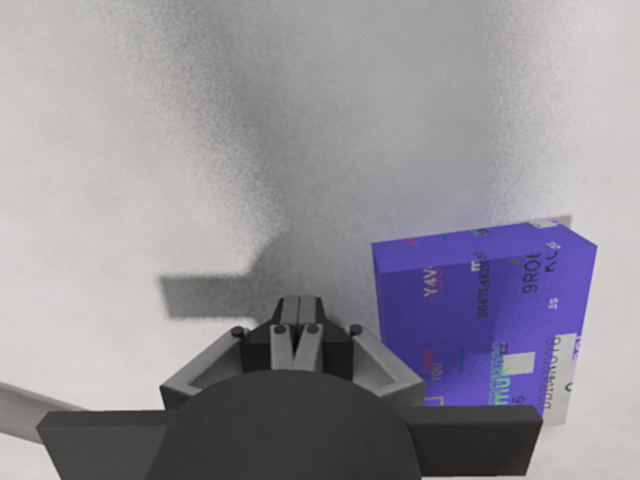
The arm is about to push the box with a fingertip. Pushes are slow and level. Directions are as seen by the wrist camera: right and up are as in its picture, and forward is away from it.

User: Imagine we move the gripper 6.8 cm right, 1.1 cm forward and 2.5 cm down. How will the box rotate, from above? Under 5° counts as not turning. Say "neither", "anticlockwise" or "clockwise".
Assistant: anticlockwise

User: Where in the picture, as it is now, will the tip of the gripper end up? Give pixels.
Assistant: [451, 365]

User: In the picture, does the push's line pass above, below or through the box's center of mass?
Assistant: Below it

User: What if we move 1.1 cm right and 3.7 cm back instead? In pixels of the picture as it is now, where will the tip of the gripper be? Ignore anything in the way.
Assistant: [330, 339]
